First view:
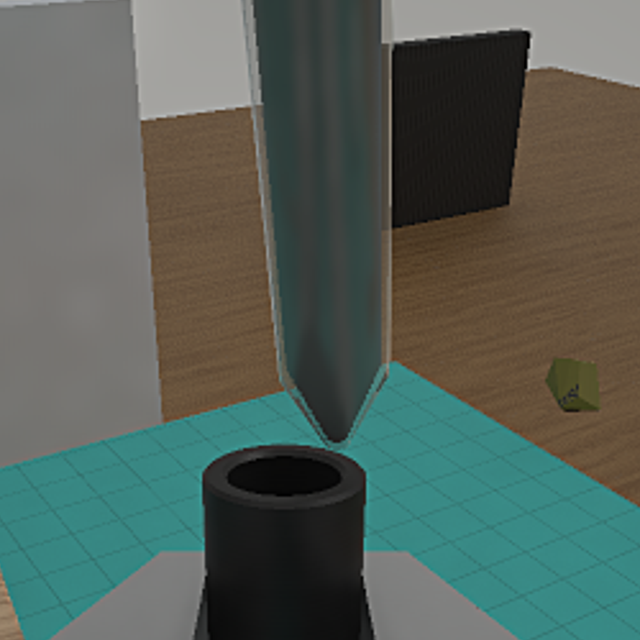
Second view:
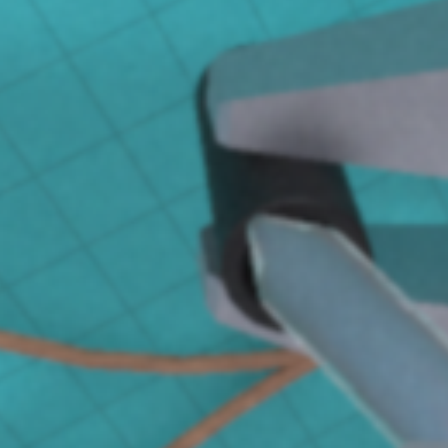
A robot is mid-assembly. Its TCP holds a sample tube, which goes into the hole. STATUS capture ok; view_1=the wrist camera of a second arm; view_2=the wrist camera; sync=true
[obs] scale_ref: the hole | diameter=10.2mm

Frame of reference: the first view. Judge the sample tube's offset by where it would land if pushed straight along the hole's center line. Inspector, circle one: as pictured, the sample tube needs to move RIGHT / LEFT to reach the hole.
Left
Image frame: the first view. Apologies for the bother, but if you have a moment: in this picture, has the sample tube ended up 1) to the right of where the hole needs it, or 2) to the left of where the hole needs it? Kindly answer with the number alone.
1
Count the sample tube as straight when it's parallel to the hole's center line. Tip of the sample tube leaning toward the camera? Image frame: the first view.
No
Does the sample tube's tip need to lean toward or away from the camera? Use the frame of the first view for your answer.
It needs to lean toward the camera.
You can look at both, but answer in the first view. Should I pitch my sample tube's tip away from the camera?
No.
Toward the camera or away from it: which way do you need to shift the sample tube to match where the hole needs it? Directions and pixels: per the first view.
Toward
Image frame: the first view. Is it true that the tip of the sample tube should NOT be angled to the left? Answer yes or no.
no
